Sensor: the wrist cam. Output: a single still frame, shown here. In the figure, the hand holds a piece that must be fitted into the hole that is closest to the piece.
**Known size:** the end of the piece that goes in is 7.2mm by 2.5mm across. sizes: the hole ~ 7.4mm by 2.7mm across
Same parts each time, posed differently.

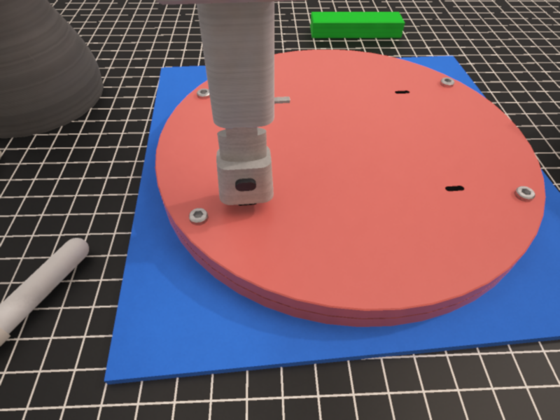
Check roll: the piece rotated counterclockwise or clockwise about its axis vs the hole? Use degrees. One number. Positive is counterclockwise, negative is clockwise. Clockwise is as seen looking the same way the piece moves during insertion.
0
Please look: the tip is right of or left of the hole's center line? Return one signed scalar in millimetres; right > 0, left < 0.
0
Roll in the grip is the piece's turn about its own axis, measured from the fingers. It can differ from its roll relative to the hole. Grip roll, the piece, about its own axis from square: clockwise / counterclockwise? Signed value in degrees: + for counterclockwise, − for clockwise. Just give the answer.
0
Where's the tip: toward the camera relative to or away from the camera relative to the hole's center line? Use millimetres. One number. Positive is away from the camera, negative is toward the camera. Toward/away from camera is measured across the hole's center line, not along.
0

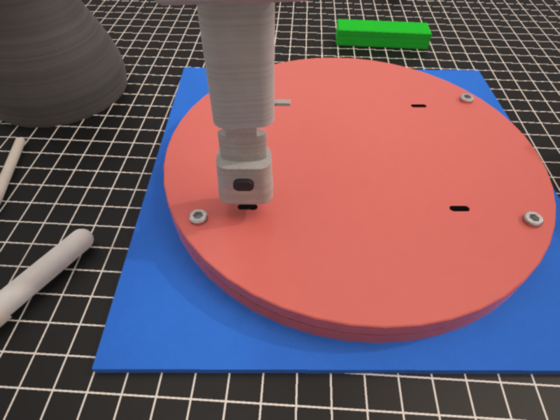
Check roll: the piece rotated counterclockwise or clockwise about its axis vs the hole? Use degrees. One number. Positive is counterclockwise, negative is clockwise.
0
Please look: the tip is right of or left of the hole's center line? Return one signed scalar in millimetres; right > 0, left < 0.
0
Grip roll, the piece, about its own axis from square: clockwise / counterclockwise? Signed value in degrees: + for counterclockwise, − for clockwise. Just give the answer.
-6
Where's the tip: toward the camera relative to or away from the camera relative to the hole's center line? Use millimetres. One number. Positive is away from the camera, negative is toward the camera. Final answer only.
0

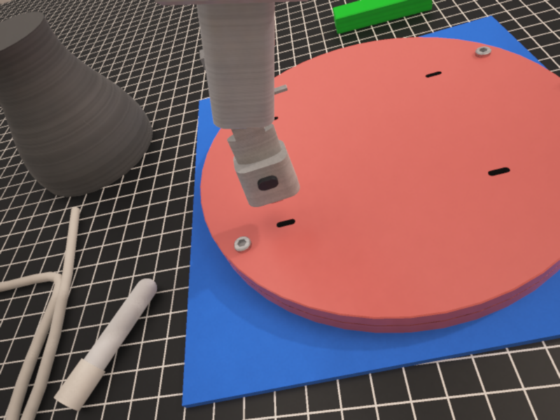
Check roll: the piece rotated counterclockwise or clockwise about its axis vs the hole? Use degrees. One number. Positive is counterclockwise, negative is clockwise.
5
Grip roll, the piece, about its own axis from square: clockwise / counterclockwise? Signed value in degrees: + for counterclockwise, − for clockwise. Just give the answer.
5
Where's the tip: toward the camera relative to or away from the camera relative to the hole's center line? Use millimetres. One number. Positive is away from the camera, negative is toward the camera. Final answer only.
2

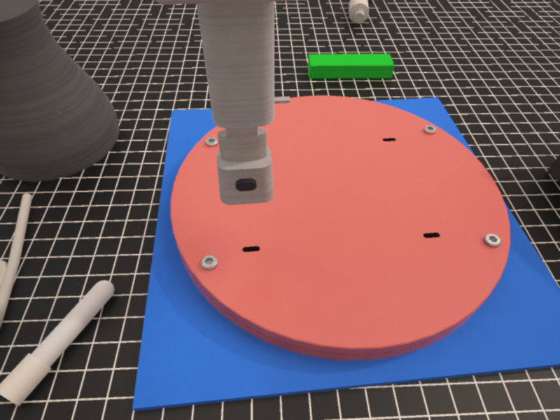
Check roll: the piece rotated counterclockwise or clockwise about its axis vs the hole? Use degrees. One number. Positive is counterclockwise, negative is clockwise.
0
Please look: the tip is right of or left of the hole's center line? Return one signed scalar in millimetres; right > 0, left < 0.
0
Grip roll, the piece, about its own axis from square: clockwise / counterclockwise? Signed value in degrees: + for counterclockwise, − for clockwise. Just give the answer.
0
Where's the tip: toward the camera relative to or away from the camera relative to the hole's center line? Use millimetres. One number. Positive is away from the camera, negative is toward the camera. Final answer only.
0

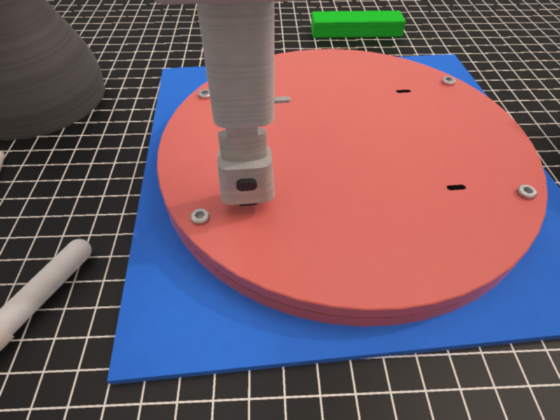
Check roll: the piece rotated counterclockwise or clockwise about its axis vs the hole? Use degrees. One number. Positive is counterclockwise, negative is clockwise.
0
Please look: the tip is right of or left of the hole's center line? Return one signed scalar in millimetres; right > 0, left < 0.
0
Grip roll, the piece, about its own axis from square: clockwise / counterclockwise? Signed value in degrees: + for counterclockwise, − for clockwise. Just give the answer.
0
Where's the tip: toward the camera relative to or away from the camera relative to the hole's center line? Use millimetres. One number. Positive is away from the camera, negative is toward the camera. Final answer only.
0

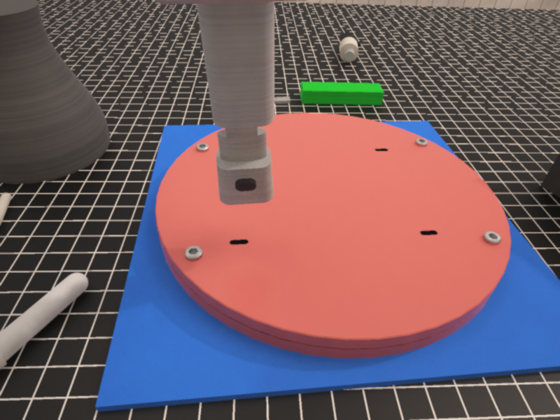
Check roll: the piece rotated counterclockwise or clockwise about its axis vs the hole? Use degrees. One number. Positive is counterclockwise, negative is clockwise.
0
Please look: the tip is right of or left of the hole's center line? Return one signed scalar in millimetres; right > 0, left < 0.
4
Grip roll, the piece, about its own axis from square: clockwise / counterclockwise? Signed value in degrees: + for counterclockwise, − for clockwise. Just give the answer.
0
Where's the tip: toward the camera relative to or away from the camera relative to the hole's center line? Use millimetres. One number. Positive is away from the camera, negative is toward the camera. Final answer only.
0

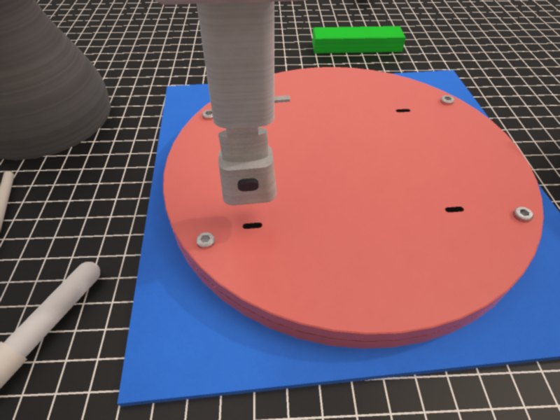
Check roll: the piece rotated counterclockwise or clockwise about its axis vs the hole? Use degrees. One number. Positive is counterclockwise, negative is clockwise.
0
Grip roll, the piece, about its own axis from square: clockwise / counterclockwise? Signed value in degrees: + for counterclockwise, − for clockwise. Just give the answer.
0
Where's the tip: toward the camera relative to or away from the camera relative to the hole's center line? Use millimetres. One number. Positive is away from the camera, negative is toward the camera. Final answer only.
3

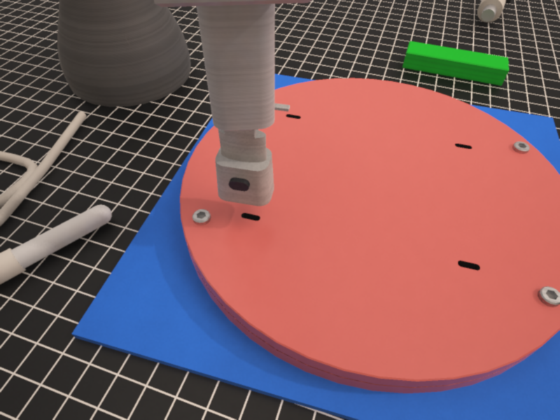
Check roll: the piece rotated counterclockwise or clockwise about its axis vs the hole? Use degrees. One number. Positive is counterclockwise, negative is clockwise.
4
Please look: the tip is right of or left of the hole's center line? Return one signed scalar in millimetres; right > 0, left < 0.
-1
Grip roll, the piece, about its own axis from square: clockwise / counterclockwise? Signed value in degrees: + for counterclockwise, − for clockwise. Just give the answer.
-17
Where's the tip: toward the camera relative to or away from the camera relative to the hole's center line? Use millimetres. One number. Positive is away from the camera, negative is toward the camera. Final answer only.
1
